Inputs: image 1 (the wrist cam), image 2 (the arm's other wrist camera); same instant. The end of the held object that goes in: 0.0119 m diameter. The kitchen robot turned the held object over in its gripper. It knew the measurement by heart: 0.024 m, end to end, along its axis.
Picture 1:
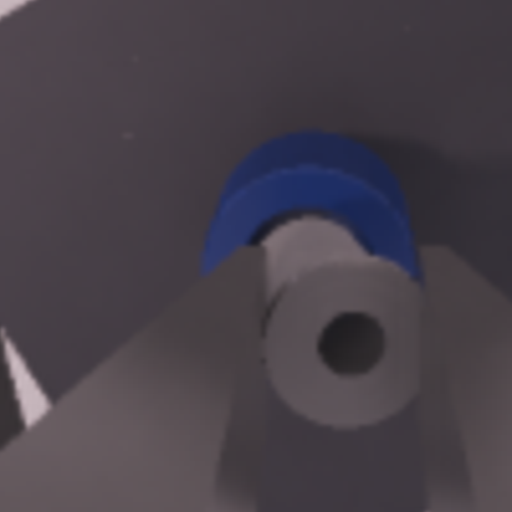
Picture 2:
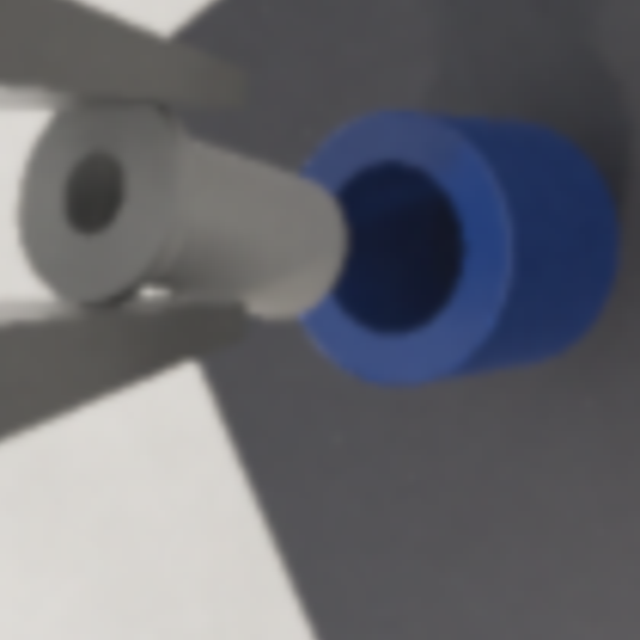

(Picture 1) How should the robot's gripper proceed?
Swing the held object's tail end 10.6° left, pivoting on its tip. Move the held object 3.2 mm farther from the camera. Then guide it straight in.
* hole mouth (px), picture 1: [308, 273]
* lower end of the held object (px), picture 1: [308, 273]
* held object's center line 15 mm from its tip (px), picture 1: [334, 315]
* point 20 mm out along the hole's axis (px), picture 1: [304, 327]
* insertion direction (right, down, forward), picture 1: [0.00, -0.24, 0.97]
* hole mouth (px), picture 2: [390, 248]
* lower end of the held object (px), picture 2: [285, 247]
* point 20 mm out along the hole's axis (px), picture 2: [252, 254]
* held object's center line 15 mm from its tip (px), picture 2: [171, 215]
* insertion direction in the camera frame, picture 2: [0.61, 0.00, 0.79]
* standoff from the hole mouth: 11.2 mm
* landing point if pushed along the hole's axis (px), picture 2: [360, 244]
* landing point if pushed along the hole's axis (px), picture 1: [311, 245]
